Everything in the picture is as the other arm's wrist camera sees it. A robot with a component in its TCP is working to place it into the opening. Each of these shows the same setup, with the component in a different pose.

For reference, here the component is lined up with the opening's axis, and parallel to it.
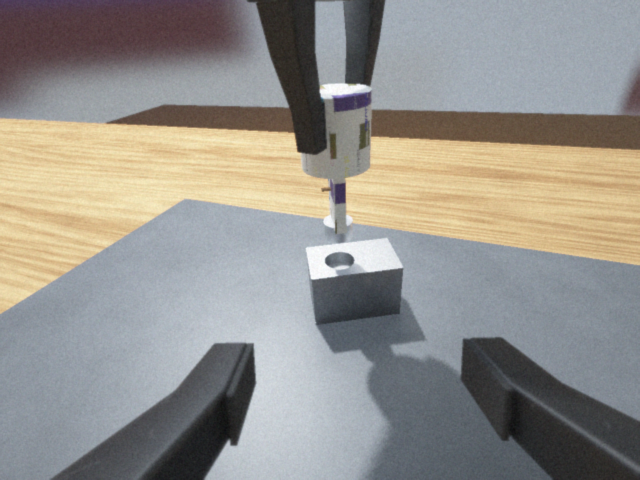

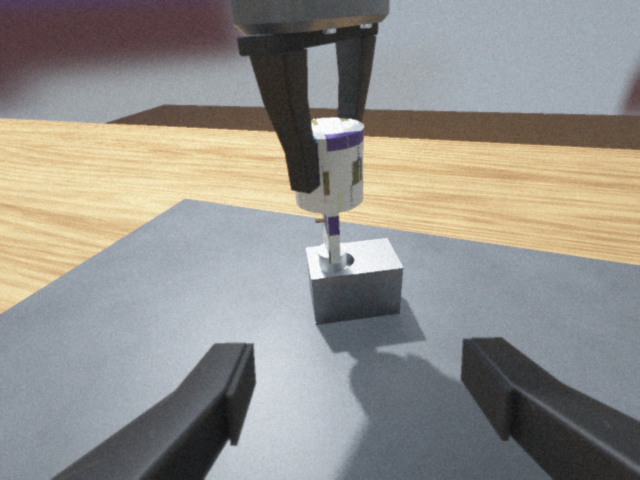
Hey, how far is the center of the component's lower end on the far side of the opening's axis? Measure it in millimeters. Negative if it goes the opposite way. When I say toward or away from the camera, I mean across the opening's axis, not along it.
-7

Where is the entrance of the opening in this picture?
[339, 260]

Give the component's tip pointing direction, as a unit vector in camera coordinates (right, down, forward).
[0.06, 0.85, 0.53]

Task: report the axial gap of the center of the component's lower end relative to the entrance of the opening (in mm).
2

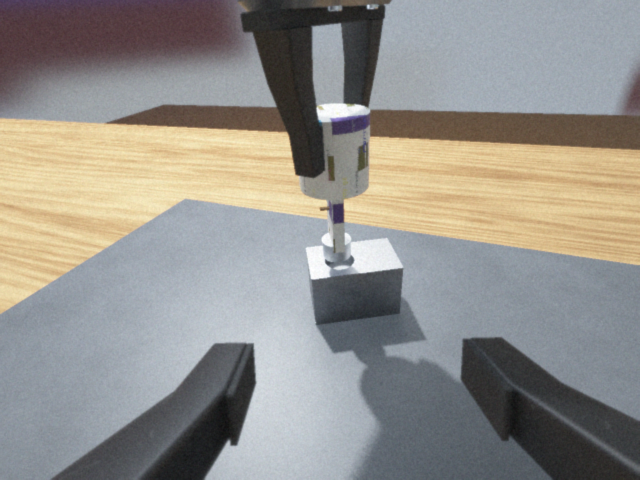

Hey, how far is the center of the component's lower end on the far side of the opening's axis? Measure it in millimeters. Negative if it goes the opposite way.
-7

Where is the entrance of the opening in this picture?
[339, 260]

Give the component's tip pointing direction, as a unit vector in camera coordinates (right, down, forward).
[0.06, 0.85, 0.53]

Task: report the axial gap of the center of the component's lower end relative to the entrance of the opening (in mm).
9

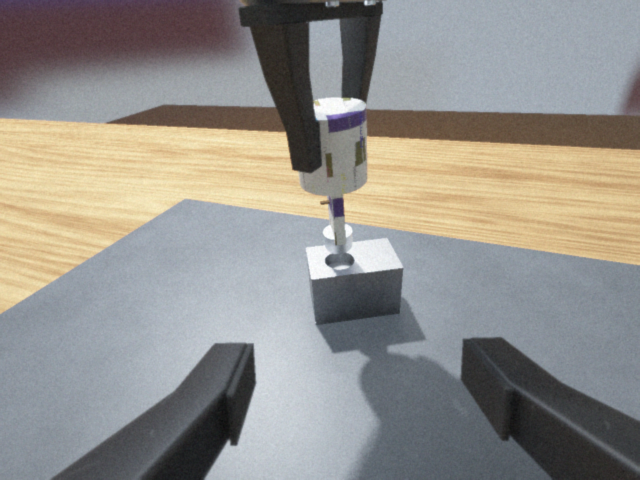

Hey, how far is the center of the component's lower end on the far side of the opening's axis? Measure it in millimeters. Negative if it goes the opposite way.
0

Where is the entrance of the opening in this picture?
[339, 260]

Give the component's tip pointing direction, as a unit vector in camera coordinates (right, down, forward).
[0.10, 0.81, 0.57]

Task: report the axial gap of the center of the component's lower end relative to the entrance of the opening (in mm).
11

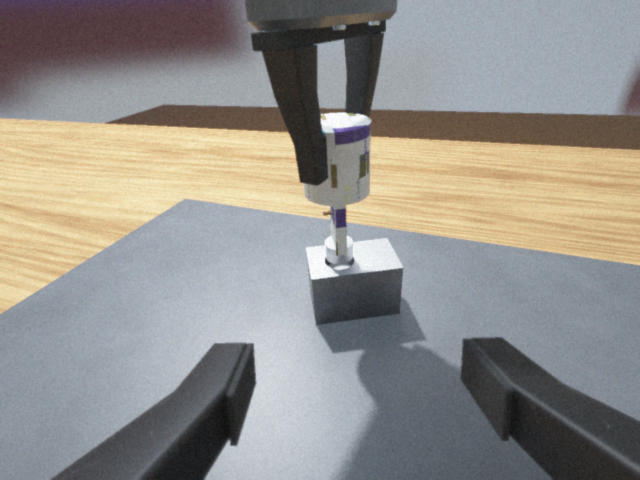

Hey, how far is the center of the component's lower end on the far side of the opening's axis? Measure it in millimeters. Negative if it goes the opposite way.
0

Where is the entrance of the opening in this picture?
[339, 260]

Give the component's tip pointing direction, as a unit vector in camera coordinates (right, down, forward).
[0.06, 0.84, 0.53]

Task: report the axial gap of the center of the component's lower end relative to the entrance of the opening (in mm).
3

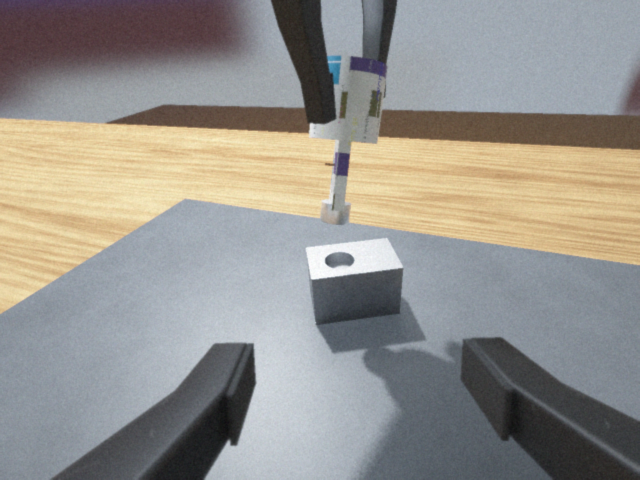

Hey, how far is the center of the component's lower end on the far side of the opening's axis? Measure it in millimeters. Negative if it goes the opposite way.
-5

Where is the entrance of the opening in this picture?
[339, 260]

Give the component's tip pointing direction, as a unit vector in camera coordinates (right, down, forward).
[-0.09, 0.96, 0.27]

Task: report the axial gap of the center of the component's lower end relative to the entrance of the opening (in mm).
31

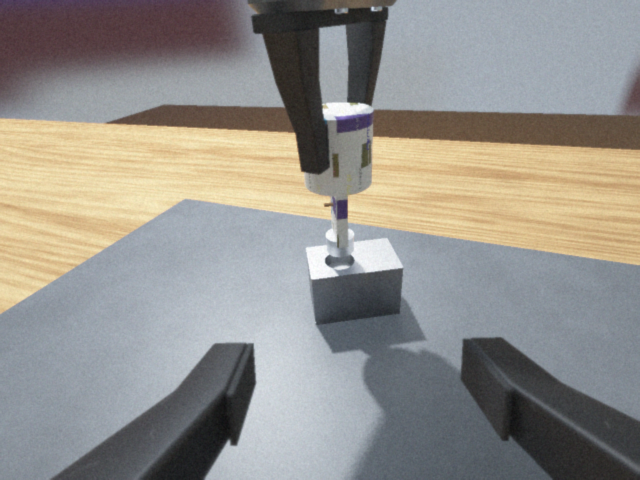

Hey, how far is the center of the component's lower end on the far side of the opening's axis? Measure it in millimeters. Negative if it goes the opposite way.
0

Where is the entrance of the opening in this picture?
[339, 260]

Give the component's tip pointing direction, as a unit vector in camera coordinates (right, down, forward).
[0.06, 0.85, 0.53]

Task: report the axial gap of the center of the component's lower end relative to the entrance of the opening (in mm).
8

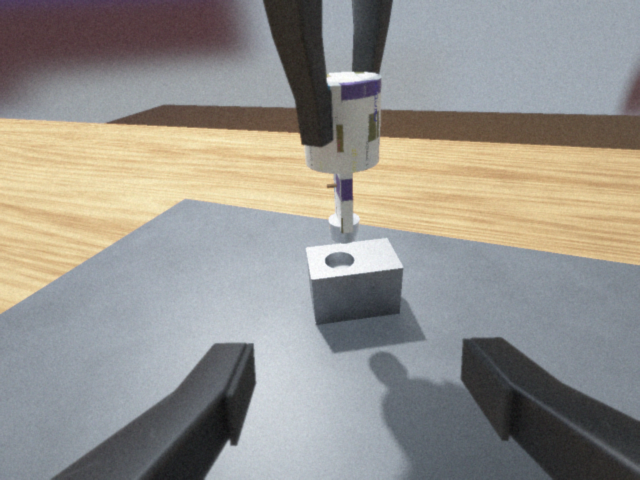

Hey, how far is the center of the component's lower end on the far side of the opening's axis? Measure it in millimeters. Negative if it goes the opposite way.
-11

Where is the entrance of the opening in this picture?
[339, 260]

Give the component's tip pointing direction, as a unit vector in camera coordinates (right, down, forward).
[0.06, 0.85, 0.53]

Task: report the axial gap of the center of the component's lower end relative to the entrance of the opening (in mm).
24
